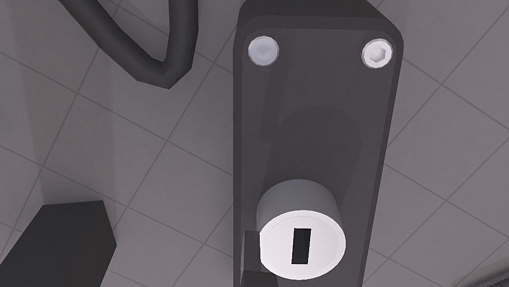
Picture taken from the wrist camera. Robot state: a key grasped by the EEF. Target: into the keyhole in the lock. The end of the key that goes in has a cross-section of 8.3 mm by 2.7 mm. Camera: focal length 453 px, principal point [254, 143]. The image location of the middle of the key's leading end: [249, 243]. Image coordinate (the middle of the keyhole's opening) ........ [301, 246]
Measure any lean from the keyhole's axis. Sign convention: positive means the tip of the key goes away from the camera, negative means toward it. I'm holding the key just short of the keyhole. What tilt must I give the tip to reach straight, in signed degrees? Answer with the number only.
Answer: -12
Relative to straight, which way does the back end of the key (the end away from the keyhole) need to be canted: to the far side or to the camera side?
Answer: Far side
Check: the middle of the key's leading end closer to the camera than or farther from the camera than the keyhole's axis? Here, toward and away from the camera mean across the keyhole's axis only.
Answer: closer
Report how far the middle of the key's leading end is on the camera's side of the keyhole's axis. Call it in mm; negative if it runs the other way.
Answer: 1.7
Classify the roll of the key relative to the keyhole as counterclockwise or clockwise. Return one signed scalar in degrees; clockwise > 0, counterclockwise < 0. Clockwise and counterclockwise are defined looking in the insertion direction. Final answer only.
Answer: 5
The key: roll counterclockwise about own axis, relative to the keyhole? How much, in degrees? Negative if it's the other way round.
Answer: -5
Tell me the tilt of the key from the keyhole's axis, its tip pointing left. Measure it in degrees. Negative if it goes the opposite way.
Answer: 2
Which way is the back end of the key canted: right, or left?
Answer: It's canted right.
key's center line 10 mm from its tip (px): [249, 271]
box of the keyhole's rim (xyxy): [291, 227, 311, 264]
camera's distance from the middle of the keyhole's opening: 8.9 cm
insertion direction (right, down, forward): [0.01, -0.47, 0.88]
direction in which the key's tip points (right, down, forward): [-0.01, -0.26, 0.96]
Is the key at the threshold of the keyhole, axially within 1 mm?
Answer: yes
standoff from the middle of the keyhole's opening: 0.5 mm
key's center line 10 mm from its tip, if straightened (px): [248, 282]
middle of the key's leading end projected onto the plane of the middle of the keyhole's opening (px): [249, 241]
